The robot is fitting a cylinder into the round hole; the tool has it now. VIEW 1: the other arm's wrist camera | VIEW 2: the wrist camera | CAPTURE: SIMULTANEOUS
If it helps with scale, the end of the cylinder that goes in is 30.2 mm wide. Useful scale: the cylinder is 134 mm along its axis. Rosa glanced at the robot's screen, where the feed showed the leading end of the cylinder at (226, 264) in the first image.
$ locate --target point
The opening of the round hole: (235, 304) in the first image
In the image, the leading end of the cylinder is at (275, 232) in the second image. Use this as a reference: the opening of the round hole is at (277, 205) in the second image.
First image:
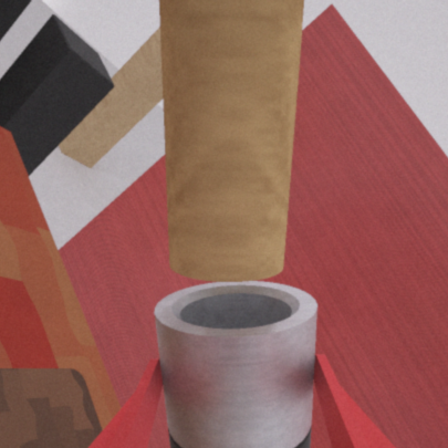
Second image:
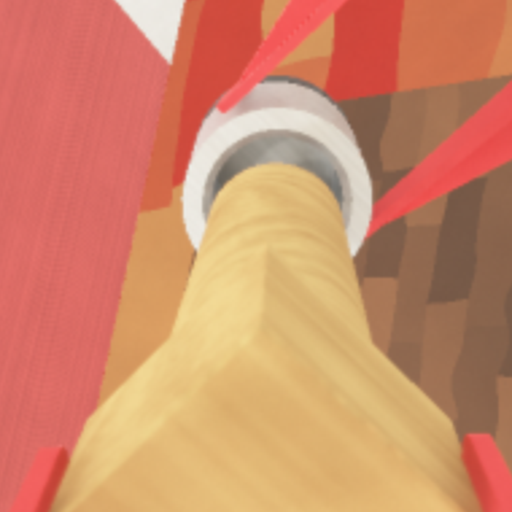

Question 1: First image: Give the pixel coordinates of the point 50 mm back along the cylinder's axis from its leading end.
(230, 38)
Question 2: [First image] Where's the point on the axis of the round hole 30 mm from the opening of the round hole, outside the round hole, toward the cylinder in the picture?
(231, 187)
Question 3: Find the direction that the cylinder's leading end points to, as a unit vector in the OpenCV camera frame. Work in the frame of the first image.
[-0.02, 0.91, 0.42]
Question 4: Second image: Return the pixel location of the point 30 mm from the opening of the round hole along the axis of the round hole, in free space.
(279, 245)
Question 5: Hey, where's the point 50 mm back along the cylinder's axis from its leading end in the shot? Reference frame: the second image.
(272, 298)
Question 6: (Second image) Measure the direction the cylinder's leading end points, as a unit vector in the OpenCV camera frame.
[0.04, -0.39, 0.92]
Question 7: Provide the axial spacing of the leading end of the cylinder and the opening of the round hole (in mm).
10.4 mm
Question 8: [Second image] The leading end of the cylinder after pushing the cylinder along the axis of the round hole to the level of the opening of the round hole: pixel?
(274, 218)
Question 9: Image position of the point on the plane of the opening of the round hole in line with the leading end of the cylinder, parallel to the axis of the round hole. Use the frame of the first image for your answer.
(228, 301)
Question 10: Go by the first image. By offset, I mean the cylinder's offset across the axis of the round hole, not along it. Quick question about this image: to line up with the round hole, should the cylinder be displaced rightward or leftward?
It should be displaced rightward.
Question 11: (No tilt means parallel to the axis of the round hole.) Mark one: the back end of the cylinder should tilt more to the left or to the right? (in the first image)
left
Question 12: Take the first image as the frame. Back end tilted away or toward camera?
toward
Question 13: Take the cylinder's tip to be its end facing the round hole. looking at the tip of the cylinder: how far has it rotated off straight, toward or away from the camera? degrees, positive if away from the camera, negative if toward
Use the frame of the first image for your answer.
+1.6°
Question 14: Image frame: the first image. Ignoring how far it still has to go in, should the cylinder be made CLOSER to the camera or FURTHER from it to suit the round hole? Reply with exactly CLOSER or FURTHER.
CLOSER
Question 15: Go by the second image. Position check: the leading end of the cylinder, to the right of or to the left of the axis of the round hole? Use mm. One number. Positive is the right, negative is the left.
-0.7
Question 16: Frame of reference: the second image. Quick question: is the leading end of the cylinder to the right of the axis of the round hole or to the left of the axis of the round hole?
Left
